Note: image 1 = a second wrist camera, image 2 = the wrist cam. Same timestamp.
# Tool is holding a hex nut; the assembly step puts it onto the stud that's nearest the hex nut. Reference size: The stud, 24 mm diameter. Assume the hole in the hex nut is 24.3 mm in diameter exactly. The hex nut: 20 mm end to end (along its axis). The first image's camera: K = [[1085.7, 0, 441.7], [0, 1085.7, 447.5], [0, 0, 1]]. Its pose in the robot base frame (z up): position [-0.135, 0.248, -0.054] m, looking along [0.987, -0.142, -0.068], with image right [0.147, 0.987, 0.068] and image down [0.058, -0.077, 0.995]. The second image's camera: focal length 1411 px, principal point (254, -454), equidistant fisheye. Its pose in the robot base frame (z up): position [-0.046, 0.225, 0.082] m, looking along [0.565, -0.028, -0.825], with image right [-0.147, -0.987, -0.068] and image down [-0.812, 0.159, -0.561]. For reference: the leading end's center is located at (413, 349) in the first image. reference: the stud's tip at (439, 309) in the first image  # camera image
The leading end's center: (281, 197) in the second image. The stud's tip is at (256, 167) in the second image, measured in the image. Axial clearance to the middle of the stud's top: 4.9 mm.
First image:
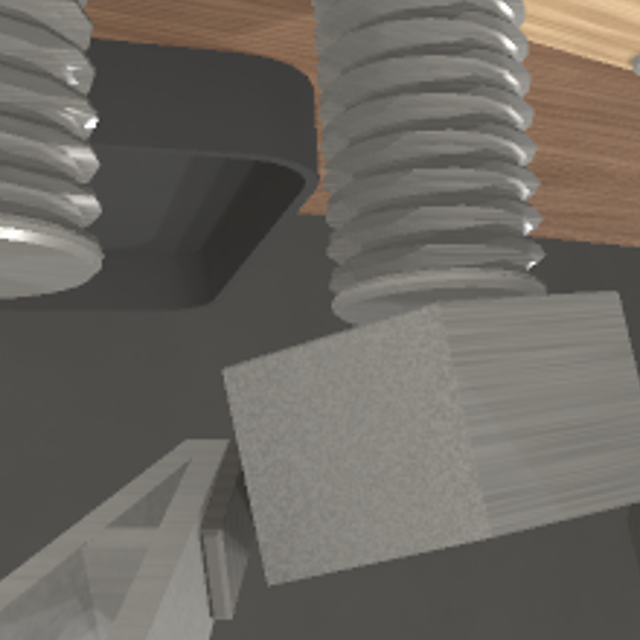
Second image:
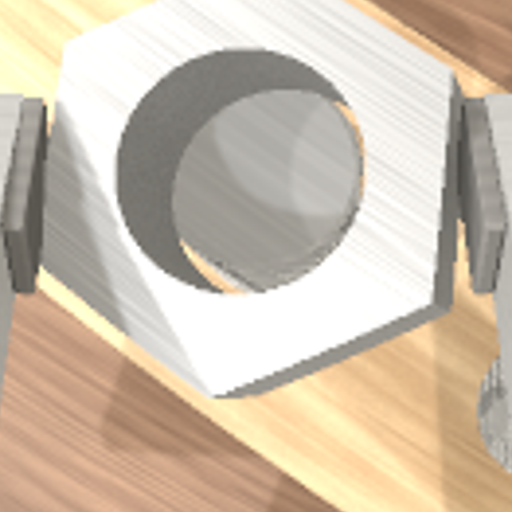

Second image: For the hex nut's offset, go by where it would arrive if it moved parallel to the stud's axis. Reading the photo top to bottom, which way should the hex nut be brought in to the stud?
Toward the top
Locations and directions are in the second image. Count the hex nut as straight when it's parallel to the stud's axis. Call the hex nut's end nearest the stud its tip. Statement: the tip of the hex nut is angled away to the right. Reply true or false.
true
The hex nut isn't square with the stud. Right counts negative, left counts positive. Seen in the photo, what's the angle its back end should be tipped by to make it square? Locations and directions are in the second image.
-8.7°
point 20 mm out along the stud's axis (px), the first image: (451, 493)
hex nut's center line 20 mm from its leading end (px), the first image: (455, 537)
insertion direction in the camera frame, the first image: [-0.07, -1.00, 0.07]
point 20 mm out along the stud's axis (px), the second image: (243, 136)
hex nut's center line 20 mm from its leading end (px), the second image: (239, 170)
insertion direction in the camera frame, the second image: [0.07, 0.56, 0.82]
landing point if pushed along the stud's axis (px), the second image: (283, 202)
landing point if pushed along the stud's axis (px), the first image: (410, 304)
